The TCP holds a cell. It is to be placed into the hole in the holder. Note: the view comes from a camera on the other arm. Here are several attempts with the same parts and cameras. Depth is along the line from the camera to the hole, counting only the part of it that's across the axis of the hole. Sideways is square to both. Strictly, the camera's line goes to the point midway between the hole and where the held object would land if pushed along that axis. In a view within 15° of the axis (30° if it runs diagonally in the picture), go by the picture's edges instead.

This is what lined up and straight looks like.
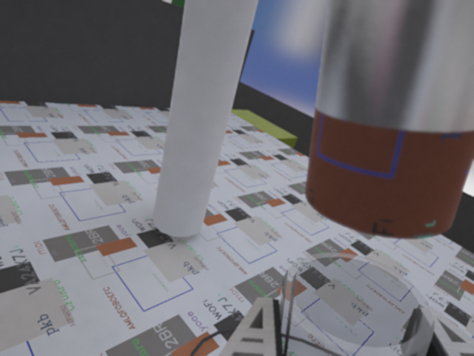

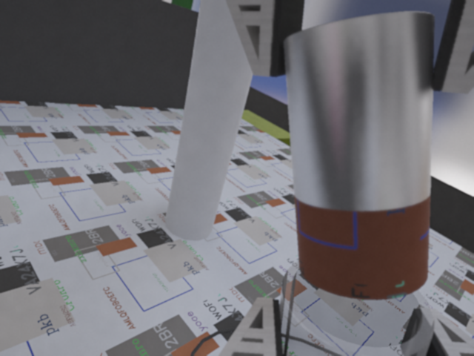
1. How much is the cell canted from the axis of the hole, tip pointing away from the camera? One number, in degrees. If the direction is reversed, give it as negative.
-6
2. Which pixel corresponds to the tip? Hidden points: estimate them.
(359, 266)

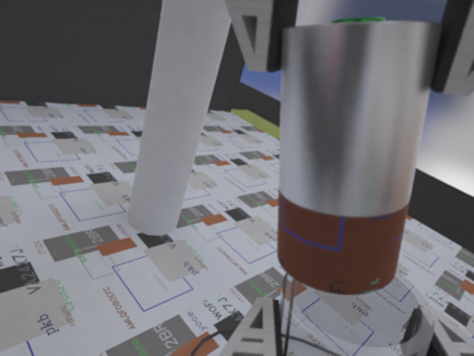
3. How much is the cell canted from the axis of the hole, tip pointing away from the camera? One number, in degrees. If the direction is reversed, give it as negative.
0
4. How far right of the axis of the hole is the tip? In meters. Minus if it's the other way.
-0.0071
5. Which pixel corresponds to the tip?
(333, 256)

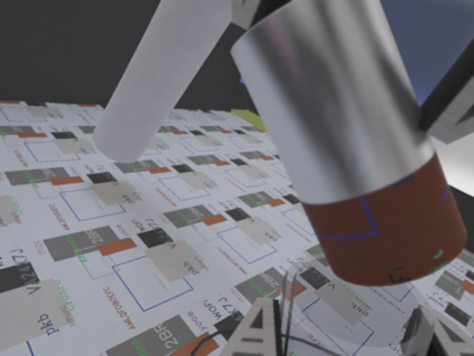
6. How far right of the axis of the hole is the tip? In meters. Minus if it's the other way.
0.0064
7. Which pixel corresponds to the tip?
(392, 246)

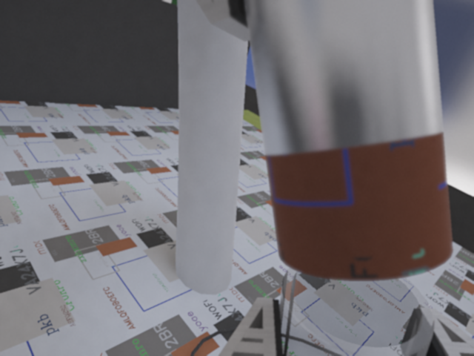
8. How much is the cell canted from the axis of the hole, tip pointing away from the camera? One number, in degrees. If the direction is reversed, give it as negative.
-12
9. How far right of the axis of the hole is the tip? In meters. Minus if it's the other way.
-0.0011
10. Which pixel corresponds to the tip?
(358, 248)

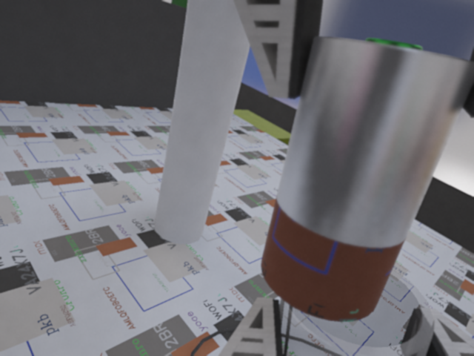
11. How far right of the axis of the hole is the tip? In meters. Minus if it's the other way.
-0.0103
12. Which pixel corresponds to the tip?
(317, 276)
